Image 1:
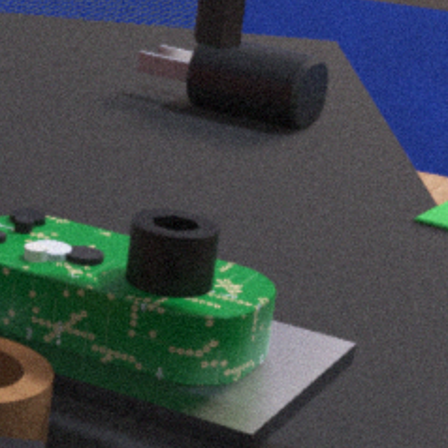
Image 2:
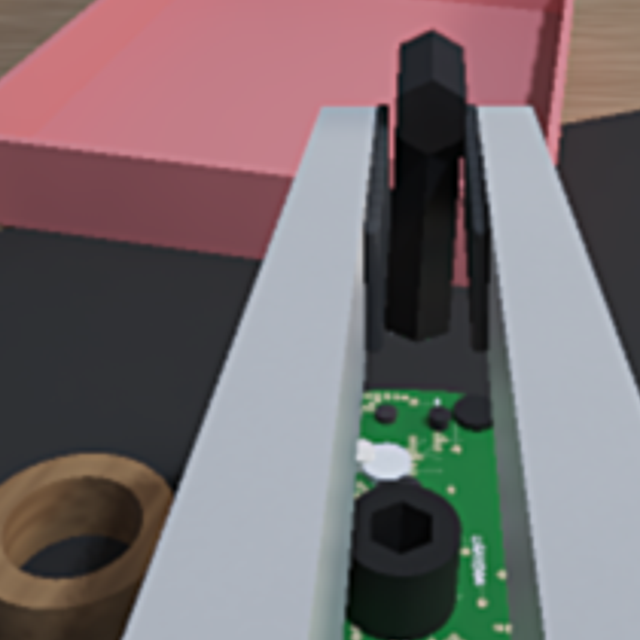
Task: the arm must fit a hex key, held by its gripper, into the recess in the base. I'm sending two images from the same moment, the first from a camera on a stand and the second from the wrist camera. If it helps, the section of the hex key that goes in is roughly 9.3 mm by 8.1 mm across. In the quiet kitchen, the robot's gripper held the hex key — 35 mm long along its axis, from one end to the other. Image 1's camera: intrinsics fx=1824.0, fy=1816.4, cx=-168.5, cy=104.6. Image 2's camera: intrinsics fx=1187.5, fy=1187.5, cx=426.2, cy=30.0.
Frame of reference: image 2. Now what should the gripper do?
Move the hex key 3.7 mm away from the viewer. Then push it straight in.
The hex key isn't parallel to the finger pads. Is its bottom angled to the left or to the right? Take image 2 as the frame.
left
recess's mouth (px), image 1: (175, 223)
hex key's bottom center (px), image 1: (216, 44)
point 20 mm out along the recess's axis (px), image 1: (187, 124)
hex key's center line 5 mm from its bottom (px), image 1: (219, 18)
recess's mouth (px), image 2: (401, 527)
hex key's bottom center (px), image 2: (416, 323)
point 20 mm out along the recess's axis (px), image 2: (408, 410)
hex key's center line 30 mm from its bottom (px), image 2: (430, 105)
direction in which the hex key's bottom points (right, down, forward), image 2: [-0.06, 0.93, 0.37]
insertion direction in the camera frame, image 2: [-0.05, 0.93, 0.37]
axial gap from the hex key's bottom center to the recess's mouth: 36.6 mm
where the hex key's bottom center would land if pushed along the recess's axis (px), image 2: (402, 548)
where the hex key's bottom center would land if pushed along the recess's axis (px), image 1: (194, 227)
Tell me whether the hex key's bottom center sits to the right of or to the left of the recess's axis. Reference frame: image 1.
right
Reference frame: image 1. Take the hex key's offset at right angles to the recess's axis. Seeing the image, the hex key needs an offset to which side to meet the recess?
The left
